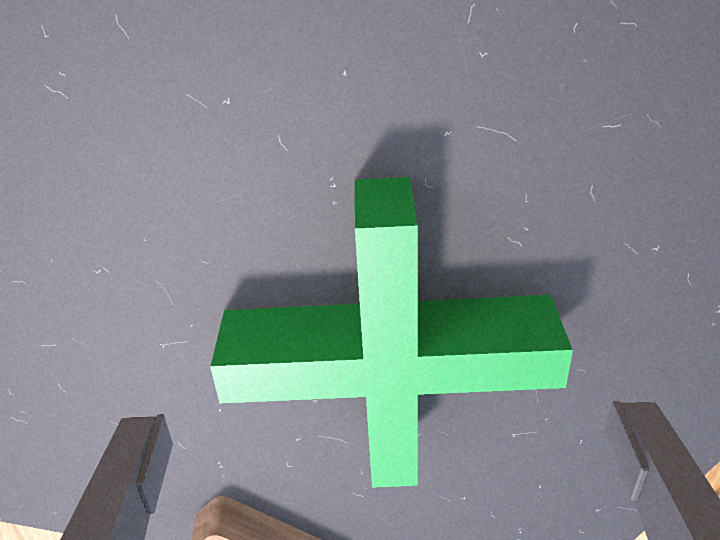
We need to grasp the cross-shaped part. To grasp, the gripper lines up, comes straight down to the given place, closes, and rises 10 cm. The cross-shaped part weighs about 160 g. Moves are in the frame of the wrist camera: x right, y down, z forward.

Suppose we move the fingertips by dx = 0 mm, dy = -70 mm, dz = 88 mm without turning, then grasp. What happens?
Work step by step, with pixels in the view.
Open fingertips: [242, 165] and [511, 156]
Their height above the table: 11 mm
Way in: clear.
Between the pads: nothing. They close 7 mm to the side of it.
Answer: The fingers miss it, and close on air.

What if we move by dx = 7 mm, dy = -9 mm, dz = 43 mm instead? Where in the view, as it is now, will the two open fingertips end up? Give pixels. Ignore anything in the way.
[238, 359] and [574, 348]

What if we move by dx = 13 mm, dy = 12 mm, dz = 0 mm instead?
[227, 483] and [666, 470]
